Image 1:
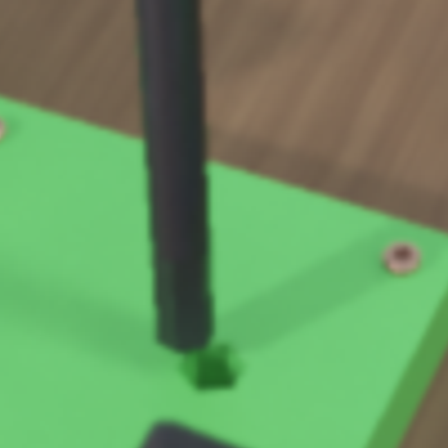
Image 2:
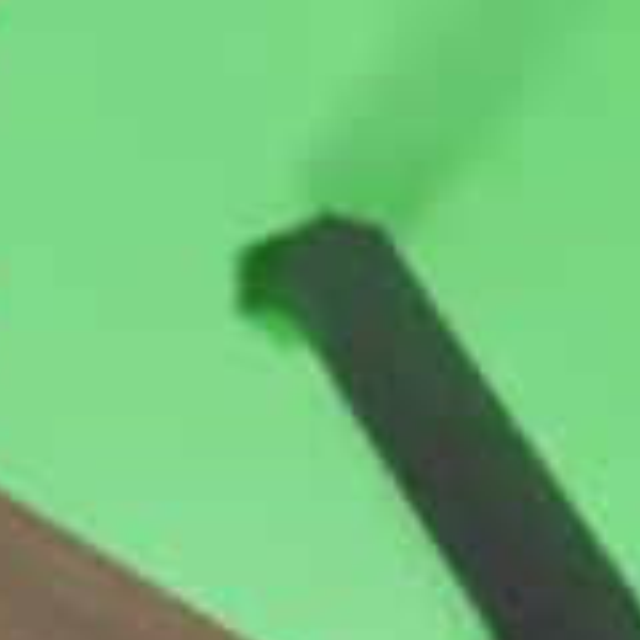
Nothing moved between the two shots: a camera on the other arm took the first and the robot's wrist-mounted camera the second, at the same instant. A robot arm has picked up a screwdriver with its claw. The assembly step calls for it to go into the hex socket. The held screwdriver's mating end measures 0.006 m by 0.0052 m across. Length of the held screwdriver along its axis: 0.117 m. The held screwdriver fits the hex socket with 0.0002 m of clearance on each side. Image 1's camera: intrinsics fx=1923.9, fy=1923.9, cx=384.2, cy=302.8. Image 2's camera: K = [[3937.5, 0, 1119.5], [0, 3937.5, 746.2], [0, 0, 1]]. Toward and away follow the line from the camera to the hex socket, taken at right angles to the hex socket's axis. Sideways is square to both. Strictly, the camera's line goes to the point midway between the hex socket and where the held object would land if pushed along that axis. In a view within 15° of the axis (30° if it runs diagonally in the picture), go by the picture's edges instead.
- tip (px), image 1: x=185, y=341
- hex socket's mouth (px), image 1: x=213, y=366
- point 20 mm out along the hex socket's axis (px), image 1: x=202, y=224
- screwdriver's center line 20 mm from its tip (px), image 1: x=176, y=150
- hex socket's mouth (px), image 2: x=296, y=290
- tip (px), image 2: x=330, y=262
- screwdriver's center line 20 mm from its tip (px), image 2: x=455, y=452
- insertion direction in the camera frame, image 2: [-0.07, -0.48, 0.88]
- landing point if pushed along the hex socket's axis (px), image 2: x=335, y=247
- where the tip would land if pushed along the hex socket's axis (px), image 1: x=187, y=354

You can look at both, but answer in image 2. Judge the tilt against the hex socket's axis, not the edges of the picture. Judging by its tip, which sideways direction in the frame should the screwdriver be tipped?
Right

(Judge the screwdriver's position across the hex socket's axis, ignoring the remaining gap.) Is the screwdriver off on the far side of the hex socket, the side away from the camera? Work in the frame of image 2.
No

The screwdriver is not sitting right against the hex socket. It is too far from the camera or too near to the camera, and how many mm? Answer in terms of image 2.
Too near to the camera, by 3 mm.

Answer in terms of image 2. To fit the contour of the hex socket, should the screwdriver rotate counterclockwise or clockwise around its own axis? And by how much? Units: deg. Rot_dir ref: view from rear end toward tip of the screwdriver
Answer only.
10° clockwise

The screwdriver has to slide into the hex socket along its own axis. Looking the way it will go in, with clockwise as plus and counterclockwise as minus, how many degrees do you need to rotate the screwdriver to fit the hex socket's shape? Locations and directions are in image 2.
+10°

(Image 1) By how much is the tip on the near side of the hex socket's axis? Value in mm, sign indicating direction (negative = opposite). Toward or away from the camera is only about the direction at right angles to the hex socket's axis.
-2

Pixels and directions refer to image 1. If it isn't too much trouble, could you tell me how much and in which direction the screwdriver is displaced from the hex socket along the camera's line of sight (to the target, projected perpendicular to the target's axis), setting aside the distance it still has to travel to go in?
2 mm away from the camera
